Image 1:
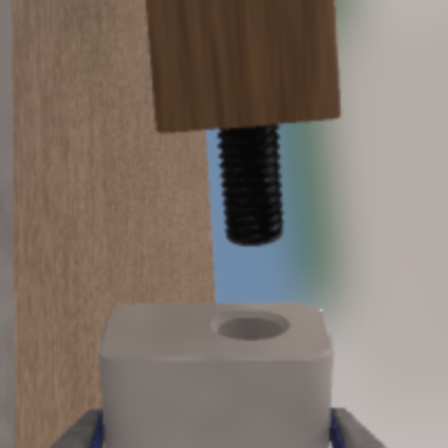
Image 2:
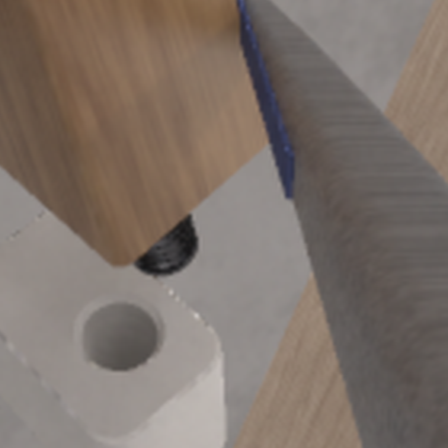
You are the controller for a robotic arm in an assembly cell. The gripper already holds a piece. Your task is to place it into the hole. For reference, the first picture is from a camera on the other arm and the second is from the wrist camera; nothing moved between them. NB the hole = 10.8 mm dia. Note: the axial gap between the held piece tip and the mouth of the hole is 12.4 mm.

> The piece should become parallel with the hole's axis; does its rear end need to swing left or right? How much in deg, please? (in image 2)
right, 7°

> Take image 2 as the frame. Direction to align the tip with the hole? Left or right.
left

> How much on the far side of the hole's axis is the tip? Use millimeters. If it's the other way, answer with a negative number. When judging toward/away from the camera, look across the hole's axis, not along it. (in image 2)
4.3

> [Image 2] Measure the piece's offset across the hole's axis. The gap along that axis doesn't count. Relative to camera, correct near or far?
Near
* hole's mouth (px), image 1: (250, 324)
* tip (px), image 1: (254, 235)
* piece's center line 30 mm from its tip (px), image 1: (242, 48)
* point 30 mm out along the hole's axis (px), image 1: (252, 138)
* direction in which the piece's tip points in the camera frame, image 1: [0.08, 0.86, 0.51]
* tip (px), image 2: (163, 247)
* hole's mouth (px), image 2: (119, 332)
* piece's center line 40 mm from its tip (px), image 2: (97, 45)
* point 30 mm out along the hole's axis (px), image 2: (98, 198)
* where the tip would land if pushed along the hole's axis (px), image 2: (168, 299)
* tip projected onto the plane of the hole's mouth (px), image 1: (254, 305)
